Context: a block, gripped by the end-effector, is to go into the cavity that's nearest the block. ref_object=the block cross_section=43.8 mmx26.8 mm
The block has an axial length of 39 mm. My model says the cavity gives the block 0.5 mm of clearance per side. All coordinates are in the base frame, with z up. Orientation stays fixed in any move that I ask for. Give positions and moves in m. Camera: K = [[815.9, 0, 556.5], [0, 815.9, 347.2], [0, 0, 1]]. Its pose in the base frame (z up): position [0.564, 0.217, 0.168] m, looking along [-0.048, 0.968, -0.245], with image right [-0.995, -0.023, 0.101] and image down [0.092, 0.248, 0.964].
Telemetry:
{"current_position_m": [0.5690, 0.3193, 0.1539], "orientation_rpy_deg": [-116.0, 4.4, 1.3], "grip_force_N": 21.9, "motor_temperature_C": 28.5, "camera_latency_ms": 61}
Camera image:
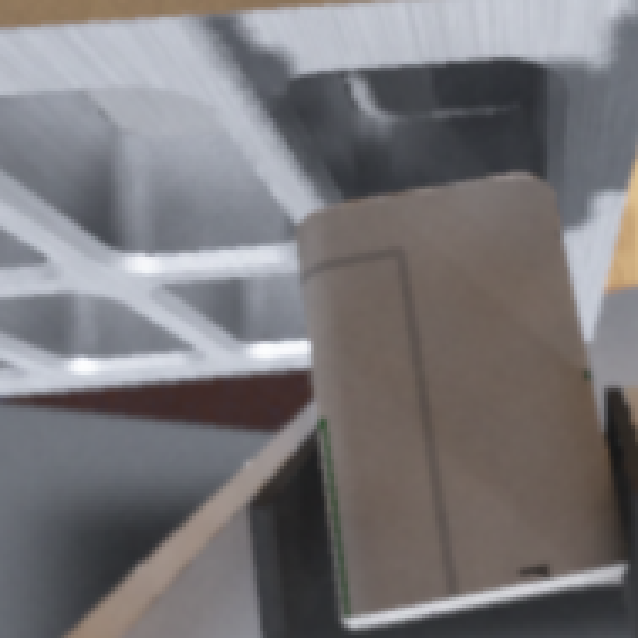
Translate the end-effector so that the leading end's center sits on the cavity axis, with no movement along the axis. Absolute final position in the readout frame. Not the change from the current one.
[0.5691, 0.3194, 0.1539]
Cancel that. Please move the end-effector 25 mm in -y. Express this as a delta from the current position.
[0.0000, -0.0250, 0.0000]
